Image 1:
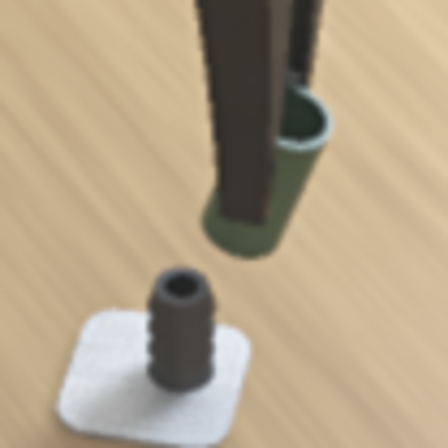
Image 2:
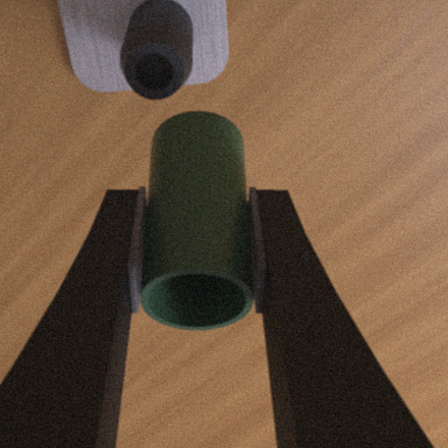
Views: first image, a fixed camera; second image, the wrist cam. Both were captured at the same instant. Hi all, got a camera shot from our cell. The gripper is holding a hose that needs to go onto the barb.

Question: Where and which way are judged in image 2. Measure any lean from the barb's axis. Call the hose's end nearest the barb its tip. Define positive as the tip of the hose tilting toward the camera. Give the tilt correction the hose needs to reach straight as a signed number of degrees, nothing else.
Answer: -16

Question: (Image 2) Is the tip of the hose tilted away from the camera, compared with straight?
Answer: No

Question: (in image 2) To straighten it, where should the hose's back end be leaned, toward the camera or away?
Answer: It should be leaned toward the camera.

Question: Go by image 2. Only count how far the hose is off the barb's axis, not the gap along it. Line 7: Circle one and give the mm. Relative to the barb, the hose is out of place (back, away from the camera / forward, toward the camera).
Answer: Back, away from the camera, 10 mm

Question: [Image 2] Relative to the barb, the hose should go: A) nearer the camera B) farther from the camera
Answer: A

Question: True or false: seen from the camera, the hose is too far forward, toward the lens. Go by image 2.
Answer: False

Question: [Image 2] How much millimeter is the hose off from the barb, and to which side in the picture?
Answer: 10 mm to the right
